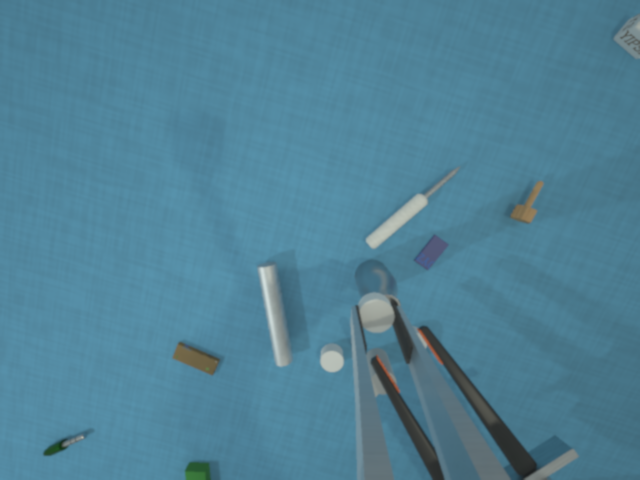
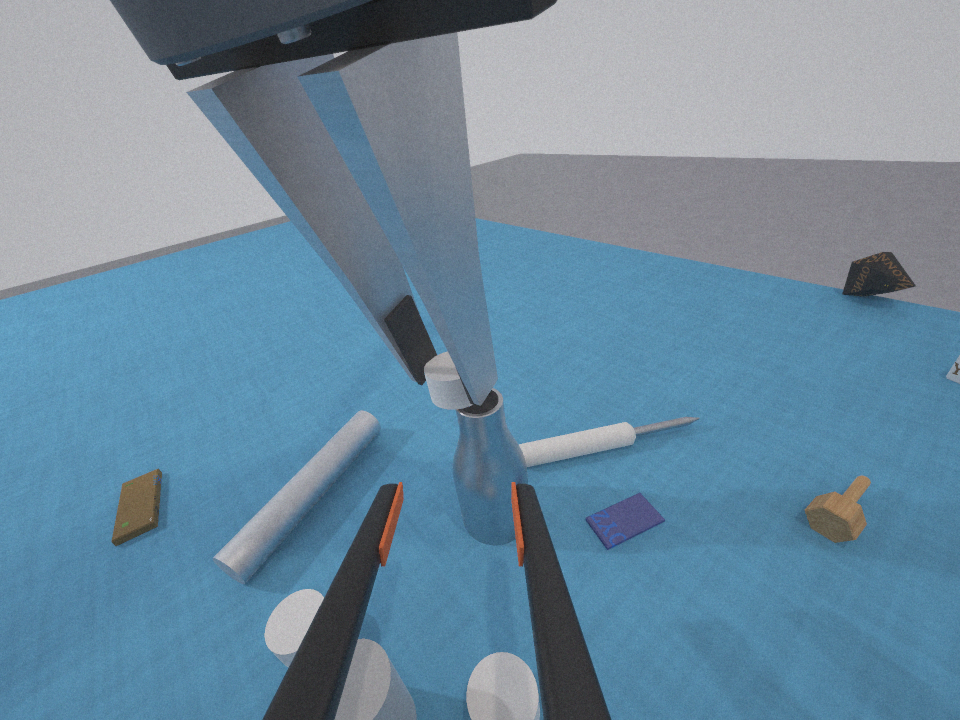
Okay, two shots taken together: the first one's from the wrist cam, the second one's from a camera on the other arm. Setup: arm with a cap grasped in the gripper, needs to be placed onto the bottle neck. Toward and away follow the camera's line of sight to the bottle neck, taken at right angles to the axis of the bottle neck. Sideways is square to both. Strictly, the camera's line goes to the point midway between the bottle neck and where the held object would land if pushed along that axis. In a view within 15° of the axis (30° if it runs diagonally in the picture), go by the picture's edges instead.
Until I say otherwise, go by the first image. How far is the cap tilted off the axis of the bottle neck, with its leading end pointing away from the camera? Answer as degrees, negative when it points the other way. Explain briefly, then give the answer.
If it were straight, the cap would be seen about 26° from end-on
It's seen about 23° from end-on
Its tail end leans 26 - 23 = 3° nearer to the camera, so its leading end points further from the camera
Answer: 3

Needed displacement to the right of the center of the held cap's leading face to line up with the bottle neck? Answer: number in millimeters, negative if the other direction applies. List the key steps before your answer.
Leading end at x=374, y=308, bottle neck at x=387, y=307
Gap along the axis ≈ 0.9 mm
Pushed straight on, it lands at x=374, y=307
Its miss has a component of 12.1 px to the left
Scale that way ≈ 1.42 px/mm
Offset = 12.1 / 1.42 = 8.5 mm
Answer: 8.5

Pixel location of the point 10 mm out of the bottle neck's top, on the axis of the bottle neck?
x=390, y=314

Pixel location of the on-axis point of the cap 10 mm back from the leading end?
x=375, y=314

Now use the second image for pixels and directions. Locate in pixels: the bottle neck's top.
x=478, y=400

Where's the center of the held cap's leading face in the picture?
x=459, y=392

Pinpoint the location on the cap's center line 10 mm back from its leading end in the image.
x=454, y=371

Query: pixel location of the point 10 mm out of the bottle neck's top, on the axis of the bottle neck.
x=475, y=380

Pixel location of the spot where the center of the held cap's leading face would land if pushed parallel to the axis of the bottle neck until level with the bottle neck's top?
x=459, y=394
